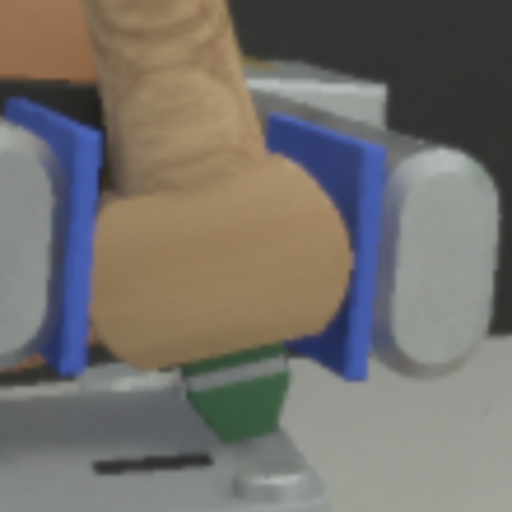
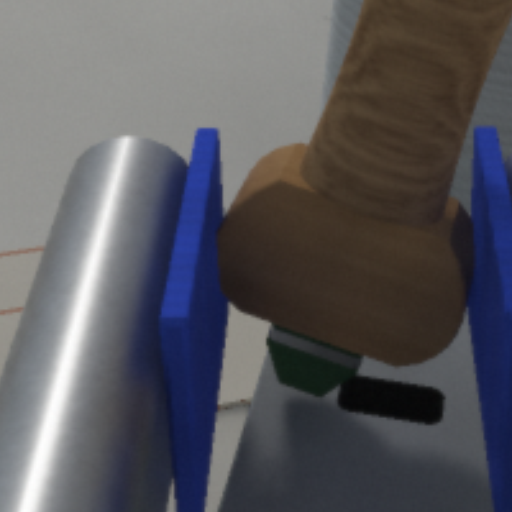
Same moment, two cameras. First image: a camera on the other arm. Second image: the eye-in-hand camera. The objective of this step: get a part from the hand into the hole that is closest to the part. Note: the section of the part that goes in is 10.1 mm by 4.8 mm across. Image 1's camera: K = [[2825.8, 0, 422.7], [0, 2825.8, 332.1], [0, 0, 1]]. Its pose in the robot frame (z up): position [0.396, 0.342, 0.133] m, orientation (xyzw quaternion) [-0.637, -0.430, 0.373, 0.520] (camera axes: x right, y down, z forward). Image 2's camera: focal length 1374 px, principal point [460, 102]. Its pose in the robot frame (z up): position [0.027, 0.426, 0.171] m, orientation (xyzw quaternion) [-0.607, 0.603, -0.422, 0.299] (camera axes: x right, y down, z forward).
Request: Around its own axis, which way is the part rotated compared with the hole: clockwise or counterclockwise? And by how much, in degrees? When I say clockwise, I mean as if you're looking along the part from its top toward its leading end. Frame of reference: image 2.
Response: 4 degrees clockwise

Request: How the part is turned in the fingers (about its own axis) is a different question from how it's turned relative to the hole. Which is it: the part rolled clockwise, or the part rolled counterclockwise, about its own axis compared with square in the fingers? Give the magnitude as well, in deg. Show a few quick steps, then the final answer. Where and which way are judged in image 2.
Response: Across its leading end, its midline runs from [279, 375] to [324, 391]
Square in the fingers, that would run from [279, 378] to [325, 388]
So it's rolled about 12° clockwise
Final answer: 12 degrees clockwise

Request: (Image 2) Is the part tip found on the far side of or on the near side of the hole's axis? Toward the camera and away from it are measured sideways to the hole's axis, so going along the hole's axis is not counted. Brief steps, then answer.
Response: Image 2: leading end at [302, 383], hole at [391, 399]
Image 1: leading end at [249, 436], hole at [152, 463]
Let g be the gap along the axis, d the offset away from image 2's camera, and s the offset to the right in image 2
s ≈ -9.7 mm
In image 2 it looks 0.1 mm out along the axis: 0.76 g + 0.64 d + 0.03 s = 0.1
In image 1 it looks 2.2 mm out along the axis: 0.97 g - 0.22 d - 0.03 s = 2.2
Solving: g = 1.7 mm, d = -1.4 mm
Final answer: near side

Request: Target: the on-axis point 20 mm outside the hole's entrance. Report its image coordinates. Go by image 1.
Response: [142, 255]

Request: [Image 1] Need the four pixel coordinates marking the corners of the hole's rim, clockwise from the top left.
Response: [88, 461], [208, 452], [217, 466], [95, 475]

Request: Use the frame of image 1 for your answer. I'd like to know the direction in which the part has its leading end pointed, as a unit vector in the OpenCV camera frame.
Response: [0.19, 0.96, 0.22]

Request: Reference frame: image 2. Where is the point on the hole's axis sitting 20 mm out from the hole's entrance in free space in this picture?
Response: [416, 246]

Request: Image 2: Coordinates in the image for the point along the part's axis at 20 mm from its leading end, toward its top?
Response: [355, 234]

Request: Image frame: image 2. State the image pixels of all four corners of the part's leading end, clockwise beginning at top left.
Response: [282, 368], [327, 384], [322, 398], [277, 382]

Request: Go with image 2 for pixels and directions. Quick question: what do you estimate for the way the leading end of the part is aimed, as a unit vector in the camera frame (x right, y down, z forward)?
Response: [-0.32, 0.83, 0.45]

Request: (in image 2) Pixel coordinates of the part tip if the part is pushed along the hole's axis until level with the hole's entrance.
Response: [300, 395]

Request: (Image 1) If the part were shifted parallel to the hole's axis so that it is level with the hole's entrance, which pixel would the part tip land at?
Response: [250, 452]

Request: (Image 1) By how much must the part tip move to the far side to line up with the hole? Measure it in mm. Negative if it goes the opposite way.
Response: -2.9

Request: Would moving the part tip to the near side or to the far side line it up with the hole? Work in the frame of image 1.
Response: near side
